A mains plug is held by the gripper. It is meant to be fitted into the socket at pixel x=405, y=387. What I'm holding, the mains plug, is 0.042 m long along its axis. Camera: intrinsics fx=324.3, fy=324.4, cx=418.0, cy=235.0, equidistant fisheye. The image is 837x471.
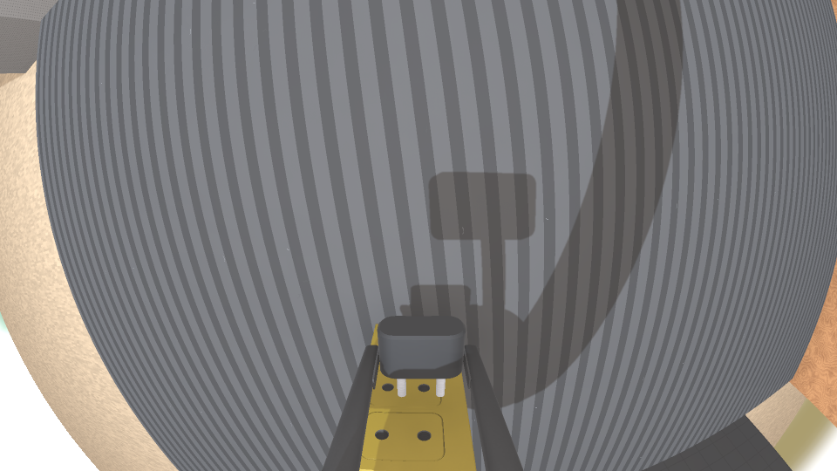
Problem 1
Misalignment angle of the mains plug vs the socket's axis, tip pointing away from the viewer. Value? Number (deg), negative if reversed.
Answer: 0

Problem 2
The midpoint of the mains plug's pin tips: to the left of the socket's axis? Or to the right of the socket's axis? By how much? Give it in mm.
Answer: Right, 7.8 mm

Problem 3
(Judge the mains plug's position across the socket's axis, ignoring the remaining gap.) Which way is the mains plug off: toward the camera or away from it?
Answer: Toward the camera, 9.2 mm.

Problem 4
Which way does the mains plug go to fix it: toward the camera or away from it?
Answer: Away from the camera, 9.2 mm.
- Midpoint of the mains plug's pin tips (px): (421, 394)
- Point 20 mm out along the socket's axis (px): (405, 359)
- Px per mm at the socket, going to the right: 1.9
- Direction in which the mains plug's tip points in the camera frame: [0.00, 0.96, 0.29]
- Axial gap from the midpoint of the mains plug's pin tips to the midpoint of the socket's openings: 3.5 mm
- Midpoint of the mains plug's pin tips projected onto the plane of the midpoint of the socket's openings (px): (421, 399)
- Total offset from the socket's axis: 12.0 mm
